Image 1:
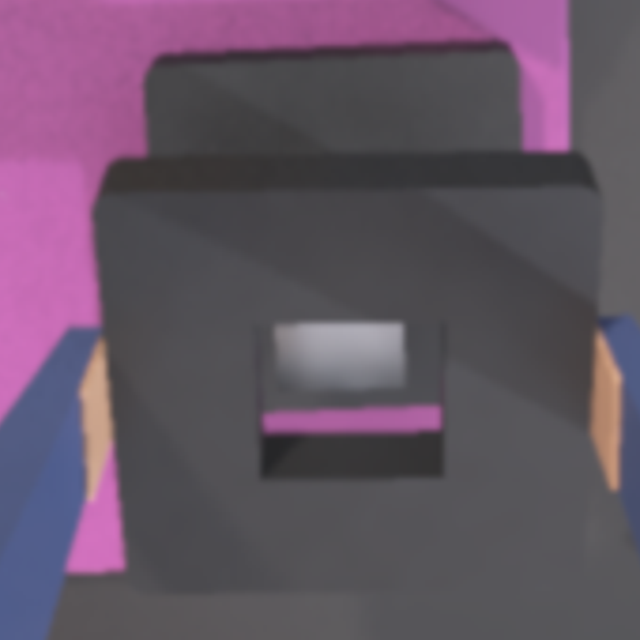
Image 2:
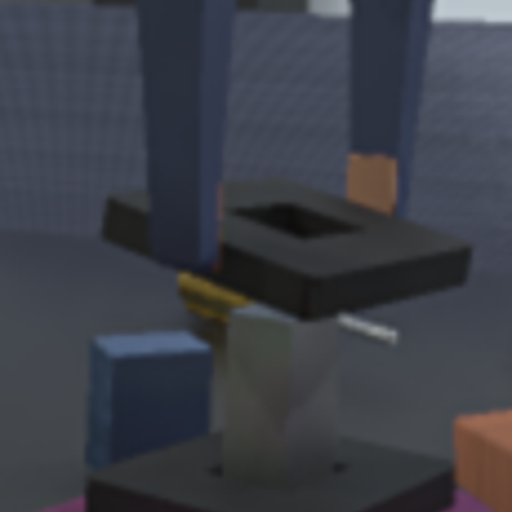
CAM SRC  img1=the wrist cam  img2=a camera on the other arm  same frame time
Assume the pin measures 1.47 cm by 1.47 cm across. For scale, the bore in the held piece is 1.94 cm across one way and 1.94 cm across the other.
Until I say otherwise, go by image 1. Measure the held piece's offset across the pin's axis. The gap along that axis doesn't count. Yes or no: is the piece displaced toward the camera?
Yes

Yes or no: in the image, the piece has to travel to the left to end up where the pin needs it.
Yes

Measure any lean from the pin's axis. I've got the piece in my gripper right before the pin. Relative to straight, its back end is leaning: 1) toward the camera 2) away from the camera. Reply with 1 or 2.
2
